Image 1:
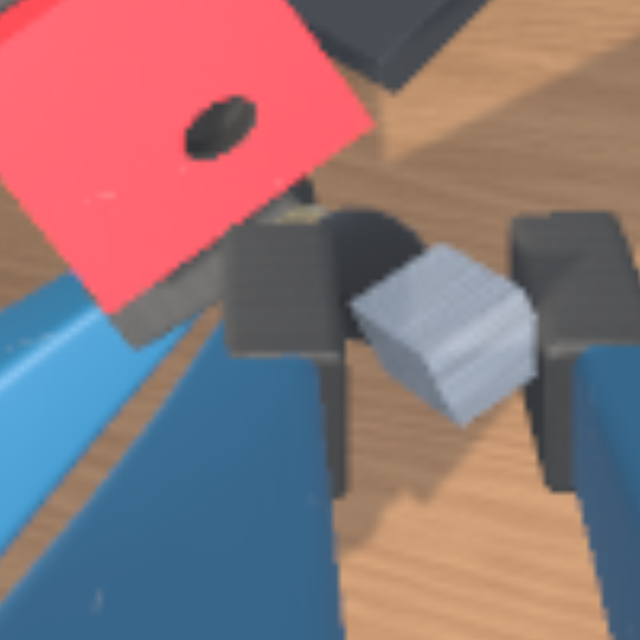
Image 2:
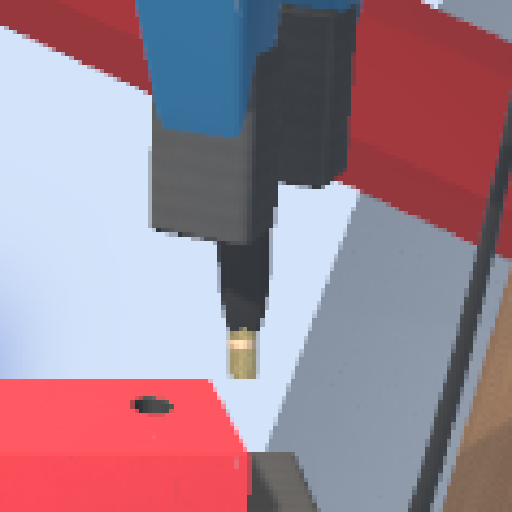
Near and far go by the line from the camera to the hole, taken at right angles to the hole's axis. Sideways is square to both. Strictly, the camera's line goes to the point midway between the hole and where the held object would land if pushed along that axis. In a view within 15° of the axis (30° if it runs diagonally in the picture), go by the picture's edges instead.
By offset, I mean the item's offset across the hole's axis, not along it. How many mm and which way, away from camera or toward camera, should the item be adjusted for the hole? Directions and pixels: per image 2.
1 mm toward the camera.
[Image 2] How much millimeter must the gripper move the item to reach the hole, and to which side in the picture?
9 mm to the left
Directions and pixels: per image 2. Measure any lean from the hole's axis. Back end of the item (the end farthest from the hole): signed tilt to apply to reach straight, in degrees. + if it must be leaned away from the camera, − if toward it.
-12°
